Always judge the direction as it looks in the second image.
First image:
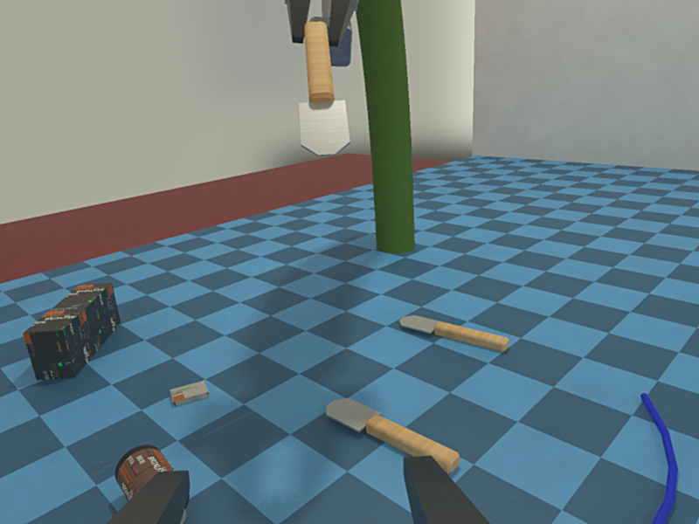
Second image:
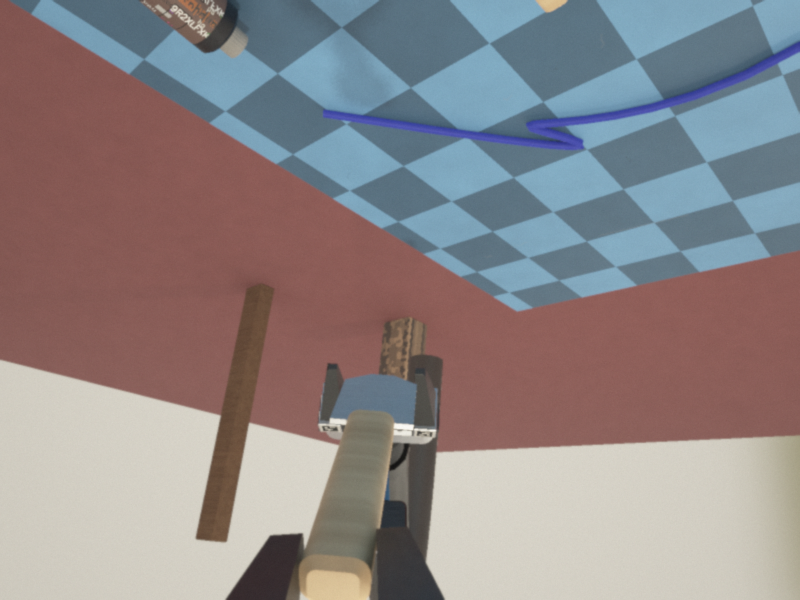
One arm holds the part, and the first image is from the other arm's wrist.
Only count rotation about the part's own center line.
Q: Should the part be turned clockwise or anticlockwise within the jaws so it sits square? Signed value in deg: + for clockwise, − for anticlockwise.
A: -5
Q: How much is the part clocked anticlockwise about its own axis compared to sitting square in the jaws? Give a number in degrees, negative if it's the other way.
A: -5
